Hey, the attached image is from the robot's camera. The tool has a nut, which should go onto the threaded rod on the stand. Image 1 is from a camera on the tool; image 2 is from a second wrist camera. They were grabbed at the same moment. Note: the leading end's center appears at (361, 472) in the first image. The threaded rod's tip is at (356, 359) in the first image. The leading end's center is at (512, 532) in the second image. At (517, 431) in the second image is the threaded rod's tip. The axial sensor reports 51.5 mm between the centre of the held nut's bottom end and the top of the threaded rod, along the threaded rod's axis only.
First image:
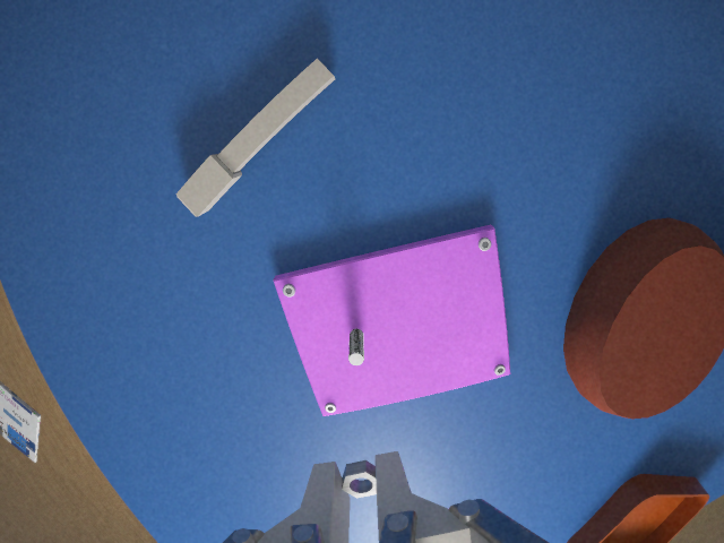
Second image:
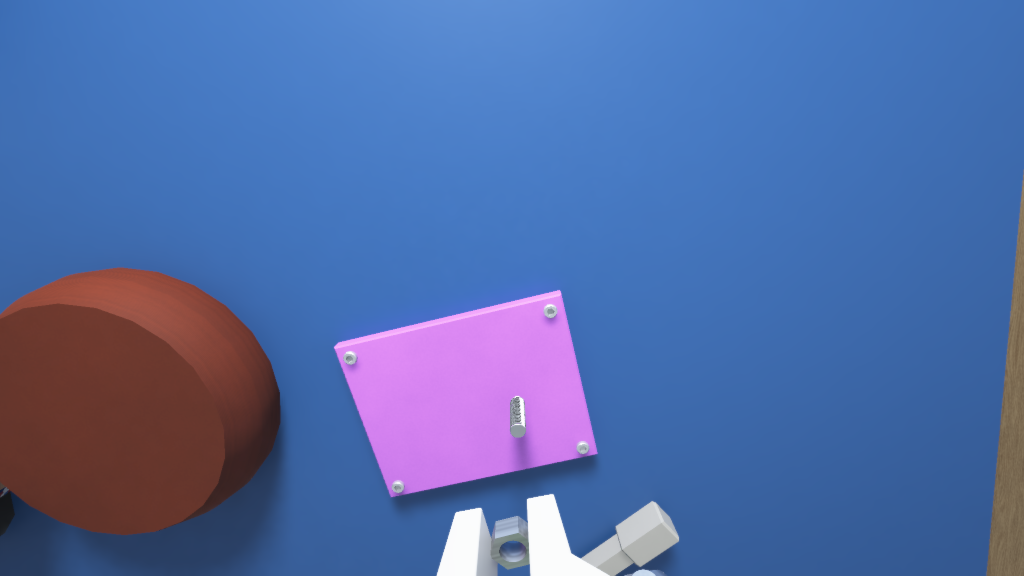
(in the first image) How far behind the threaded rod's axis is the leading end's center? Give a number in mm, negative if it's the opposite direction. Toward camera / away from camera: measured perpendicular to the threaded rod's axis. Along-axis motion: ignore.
6.0
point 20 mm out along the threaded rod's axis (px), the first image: (355, 390)
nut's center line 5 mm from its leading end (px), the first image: (361, 485)
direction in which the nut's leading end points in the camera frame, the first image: [0.00, -0.29, 0.96]
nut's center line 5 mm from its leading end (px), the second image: (512, 551)
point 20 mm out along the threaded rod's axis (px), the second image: (518, 467)
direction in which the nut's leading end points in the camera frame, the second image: [0.00, -0.29, 0.96]
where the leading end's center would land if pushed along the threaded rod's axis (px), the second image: (513, 416)
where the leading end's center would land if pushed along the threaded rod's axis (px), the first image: (360, 372)
